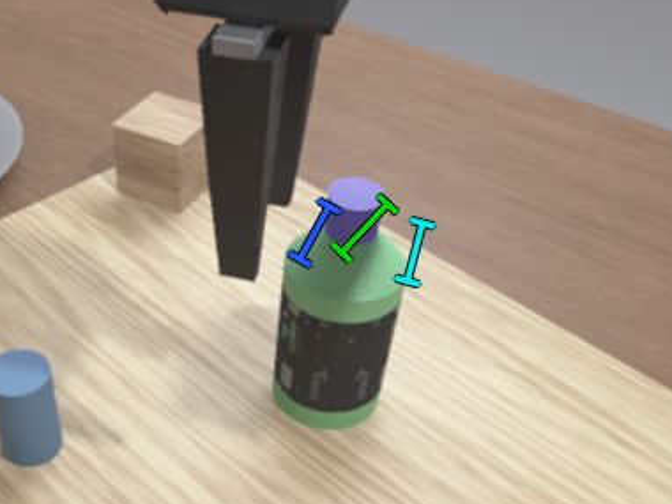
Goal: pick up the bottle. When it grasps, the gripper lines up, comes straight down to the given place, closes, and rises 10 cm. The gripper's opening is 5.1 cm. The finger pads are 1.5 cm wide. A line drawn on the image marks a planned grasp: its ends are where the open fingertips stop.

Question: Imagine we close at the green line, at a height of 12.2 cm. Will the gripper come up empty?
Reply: No.
